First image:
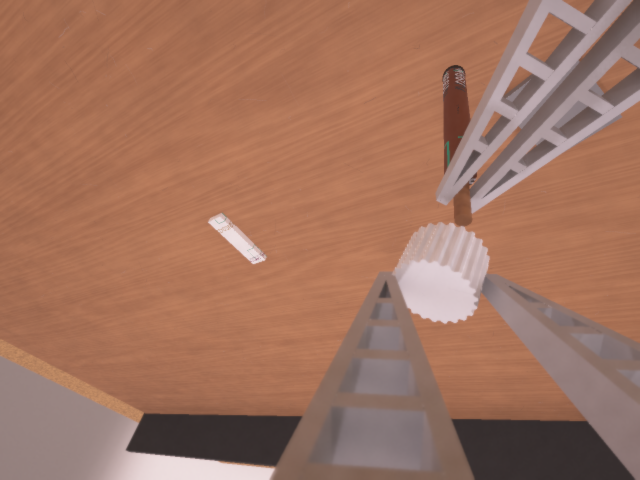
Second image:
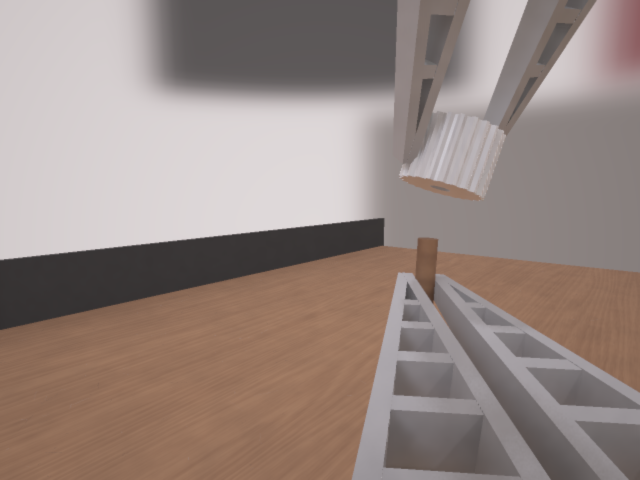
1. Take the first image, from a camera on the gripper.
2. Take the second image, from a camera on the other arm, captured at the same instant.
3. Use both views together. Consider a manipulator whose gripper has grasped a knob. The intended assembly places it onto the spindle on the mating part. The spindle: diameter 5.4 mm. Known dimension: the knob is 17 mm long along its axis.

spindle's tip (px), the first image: (463, 220)
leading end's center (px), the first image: (447, 253)
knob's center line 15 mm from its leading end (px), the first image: (433, 287)
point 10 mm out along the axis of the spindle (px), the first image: (464, 242)
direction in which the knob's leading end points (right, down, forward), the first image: [0.47, -0.60, 0.65]
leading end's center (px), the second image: (439, 188)
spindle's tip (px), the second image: (427, 238)
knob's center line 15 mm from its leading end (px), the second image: (457, 136)
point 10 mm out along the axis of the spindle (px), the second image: (430, 202)
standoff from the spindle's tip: 13.8 mm
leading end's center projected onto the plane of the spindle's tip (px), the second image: (436, 237)
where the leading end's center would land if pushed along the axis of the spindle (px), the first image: (446, 223)
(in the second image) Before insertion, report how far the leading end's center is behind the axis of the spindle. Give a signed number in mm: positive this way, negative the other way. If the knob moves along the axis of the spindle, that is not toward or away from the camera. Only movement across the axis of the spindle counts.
+4.7
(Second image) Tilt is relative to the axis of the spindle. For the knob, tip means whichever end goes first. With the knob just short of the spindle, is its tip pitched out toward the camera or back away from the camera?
Out toward the camera
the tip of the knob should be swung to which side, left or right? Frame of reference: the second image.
right
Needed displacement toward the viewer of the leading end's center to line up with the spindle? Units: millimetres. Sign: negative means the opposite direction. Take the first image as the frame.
+1.0
